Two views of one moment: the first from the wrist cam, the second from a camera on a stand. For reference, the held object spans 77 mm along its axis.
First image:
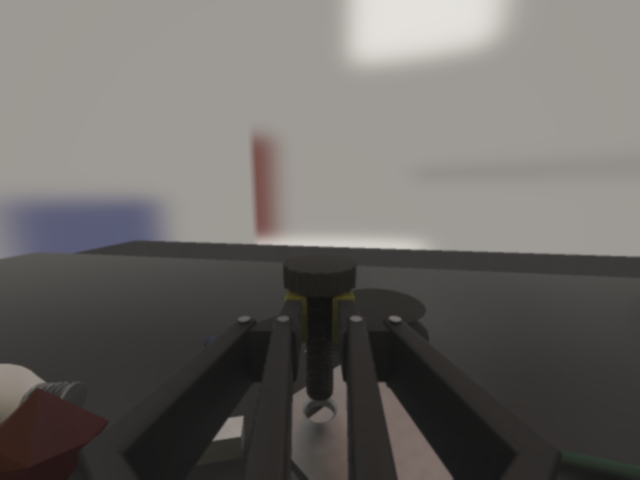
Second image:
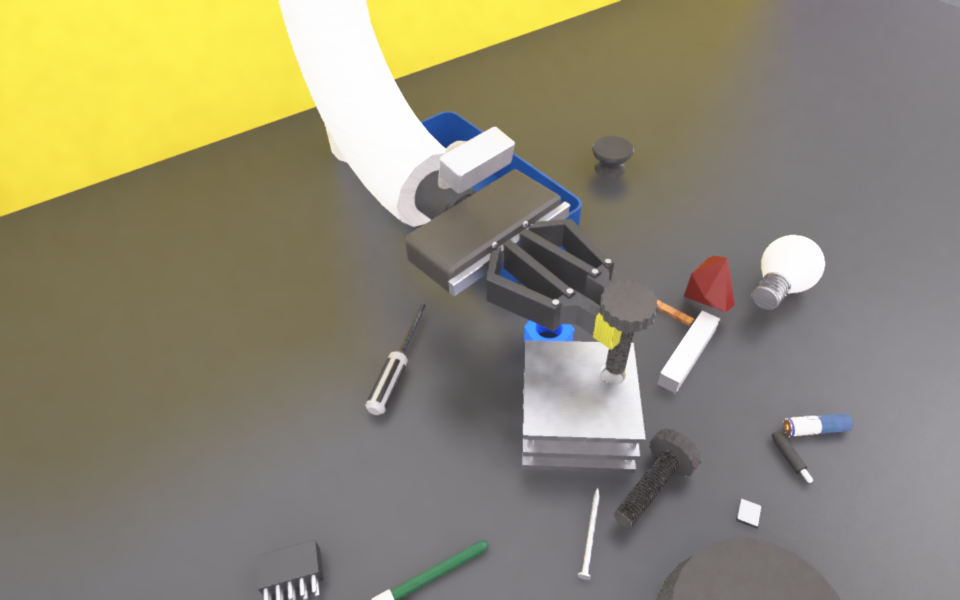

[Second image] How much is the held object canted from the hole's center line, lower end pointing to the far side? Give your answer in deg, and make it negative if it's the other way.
0.0

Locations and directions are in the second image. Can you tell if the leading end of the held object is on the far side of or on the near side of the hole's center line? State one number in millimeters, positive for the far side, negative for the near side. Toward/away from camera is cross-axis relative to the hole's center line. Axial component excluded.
0

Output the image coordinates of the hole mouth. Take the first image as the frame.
(320, 408)

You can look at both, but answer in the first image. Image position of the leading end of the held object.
(319, 391)

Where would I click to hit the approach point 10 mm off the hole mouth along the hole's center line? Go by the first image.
(320, 393)

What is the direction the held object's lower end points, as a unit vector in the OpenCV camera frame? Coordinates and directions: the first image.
[0.00, 0.98, 0.20]

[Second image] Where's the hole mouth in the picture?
(612, 373)

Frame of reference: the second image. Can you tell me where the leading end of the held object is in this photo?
(615, 366)

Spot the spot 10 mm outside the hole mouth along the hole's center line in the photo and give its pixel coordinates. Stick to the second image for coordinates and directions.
(614, 366)

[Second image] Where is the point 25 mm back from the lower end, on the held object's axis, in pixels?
(619, 347)

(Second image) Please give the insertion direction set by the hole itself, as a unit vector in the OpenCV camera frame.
[0.02, 0.67, 0.74]

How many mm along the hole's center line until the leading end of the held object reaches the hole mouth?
10 mm

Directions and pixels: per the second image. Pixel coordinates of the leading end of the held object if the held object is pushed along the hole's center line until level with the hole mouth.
(613, 374)

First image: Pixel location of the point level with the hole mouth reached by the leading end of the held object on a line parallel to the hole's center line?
(319, 406)

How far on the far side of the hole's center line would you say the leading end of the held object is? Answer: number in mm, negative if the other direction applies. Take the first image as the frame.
1
